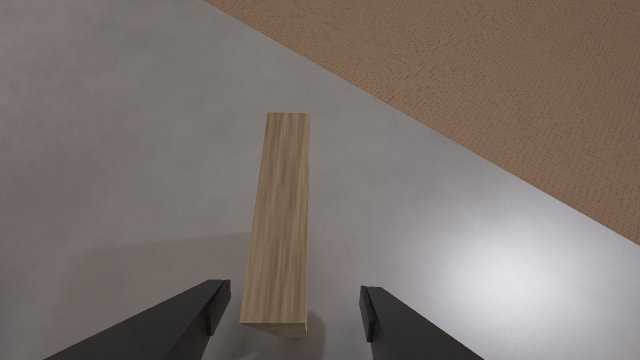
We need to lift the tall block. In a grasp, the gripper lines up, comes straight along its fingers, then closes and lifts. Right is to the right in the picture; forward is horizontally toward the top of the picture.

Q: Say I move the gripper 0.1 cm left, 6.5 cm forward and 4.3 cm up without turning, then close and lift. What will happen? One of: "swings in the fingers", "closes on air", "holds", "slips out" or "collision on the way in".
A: holds
